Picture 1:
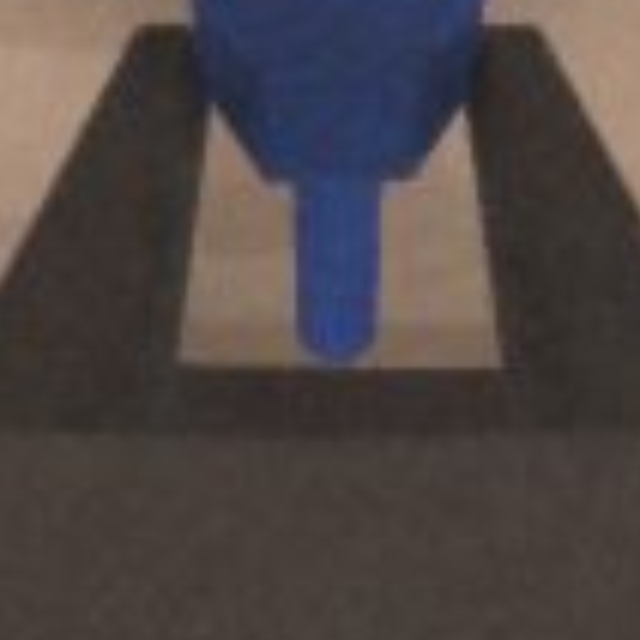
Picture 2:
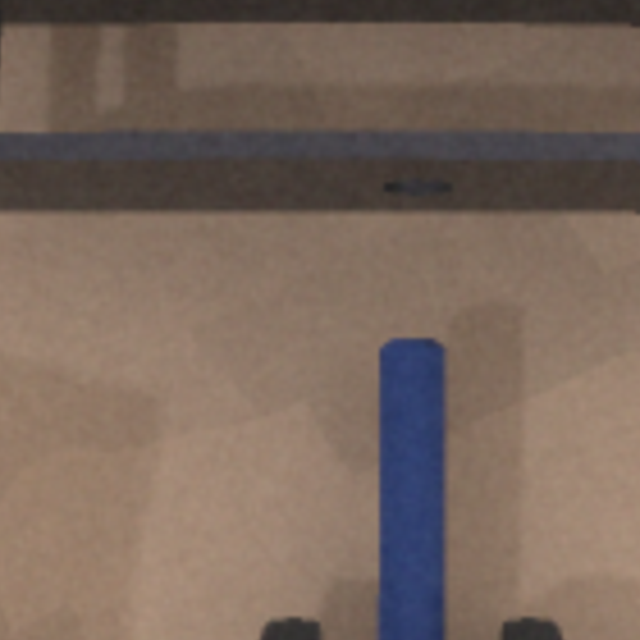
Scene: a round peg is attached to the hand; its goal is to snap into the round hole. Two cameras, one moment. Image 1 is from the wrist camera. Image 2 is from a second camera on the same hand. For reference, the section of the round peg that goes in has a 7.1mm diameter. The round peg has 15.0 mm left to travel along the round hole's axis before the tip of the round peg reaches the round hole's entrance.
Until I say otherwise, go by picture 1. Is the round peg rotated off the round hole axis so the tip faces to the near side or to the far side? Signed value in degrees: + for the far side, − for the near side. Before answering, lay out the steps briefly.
If it were straight, the round peg would be seen about 29° from end-on
It's seen about 31° from end-on
Its back end leans 31 - 29 = 2° to the far side, so its tip points to the near side
So: -2
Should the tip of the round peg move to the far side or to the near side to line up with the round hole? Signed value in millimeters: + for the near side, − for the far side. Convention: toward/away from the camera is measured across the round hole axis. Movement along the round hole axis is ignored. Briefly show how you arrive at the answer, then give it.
Picture 1: tip at (336, 333), round hole at (333, 476)
Picture 2: tip at (413, 340), round hole at (417, 187)
Let g be the gap along the axis, d the offset away from picture 1's camera, and s the offset to the right in picture 1
s ≈ 0.5 mm
In picture 1 it looks 12.8 mm out along the axis: 0.43 g + 0.9 d = 12.8
In picture 2 it looks 16.2 mm out along the axis: 0.97 g + 0.23 d = 16.2
Solving: g = 15.0 mm, d = 7.0 mm
So: 7.0
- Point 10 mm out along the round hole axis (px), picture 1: (332, 429)
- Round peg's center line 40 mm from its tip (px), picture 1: (337, 54)
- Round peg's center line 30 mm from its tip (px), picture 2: (411, 624)
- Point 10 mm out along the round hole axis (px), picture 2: (417, 283)
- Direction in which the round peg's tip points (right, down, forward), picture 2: [0.01, -0.99, 0.11]
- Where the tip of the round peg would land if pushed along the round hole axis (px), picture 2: (413, 202)
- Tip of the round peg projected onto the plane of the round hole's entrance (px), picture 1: (337, 410)
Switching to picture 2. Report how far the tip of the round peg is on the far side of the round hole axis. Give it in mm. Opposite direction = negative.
7.1
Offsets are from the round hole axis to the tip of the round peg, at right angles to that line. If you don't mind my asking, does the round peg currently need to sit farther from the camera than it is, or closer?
closer
